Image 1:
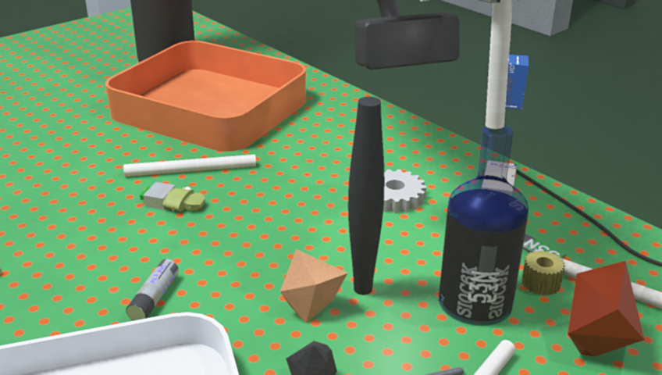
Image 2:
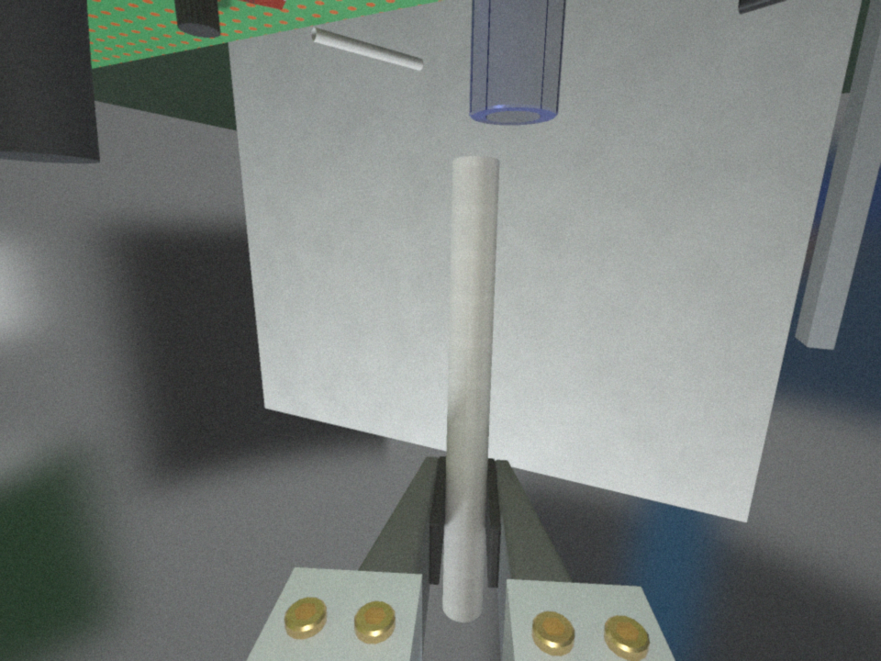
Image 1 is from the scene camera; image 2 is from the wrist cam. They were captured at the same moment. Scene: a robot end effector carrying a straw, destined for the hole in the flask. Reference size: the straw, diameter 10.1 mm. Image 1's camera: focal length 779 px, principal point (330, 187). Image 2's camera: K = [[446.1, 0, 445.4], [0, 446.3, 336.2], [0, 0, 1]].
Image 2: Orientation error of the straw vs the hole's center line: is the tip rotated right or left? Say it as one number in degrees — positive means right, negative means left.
0

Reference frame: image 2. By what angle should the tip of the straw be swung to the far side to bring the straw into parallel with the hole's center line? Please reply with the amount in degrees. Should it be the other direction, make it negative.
-6

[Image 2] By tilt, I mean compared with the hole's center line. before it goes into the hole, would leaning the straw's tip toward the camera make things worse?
no

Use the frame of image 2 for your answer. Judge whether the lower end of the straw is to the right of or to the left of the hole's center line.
Left

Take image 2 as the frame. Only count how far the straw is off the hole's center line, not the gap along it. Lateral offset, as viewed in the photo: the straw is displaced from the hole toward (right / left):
Left

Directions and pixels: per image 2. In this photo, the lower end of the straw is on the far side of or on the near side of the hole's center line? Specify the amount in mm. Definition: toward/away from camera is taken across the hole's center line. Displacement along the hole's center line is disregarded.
Far side, 6.1 mm
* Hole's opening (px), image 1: (498, 130)
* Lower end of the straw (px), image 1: (494, 125)
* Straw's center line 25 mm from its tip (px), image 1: (497, 82)
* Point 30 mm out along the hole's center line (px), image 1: (504, 82)
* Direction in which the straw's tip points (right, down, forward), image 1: [0.03, 0.90, 0.44]
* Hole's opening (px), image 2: (513, 117)
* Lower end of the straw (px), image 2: (476, 161)
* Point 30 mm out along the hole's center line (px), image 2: (505, 269)
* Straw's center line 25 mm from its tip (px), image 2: (472, 277)
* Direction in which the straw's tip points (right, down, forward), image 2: [0.02, -0.99, -0.16]
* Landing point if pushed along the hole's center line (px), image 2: (477, 123)
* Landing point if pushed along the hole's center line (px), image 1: (493, 137)
